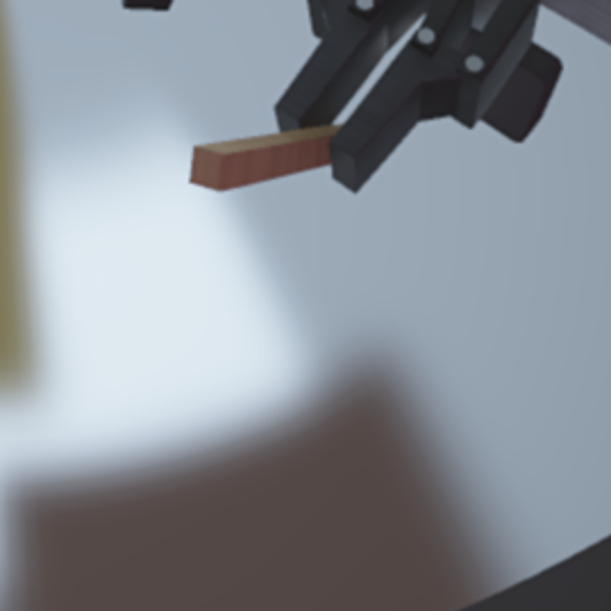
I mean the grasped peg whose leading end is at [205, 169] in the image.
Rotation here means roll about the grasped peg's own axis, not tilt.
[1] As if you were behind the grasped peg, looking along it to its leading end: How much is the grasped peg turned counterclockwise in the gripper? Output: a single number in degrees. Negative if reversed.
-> -19
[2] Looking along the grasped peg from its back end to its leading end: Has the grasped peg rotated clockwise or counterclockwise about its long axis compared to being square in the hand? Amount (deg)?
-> 19° clockwise
